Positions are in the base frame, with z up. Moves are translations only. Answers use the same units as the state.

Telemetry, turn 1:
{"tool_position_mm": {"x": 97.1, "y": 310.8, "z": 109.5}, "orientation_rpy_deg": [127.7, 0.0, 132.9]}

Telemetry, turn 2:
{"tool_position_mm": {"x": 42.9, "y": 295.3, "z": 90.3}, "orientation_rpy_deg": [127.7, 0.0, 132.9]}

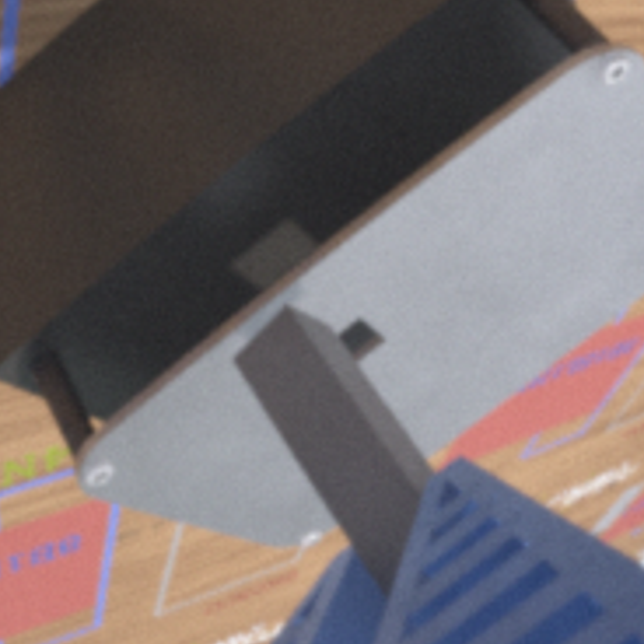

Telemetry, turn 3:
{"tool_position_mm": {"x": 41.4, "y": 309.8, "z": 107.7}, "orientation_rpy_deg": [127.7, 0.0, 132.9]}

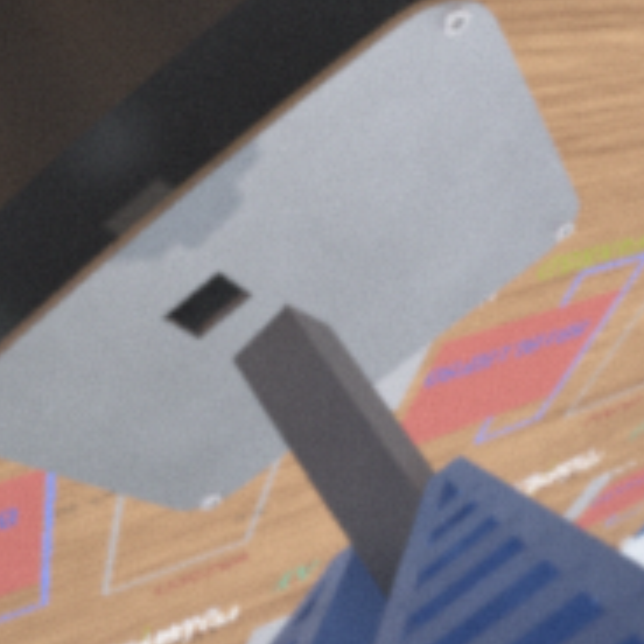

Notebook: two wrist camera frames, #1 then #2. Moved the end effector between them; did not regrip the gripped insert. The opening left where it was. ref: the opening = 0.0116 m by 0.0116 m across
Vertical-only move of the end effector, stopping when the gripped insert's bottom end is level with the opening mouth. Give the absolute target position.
{"x": 41.4, "y": 309.8, "z": 84.4}
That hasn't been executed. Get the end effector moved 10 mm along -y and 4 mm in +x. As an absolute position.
{"x": 45.4, "y": 299.8, "z": 107.7}
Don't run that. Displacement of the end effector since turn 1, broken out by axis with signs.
{"x": -55.7, "y": -1.0, "z": -1.8}
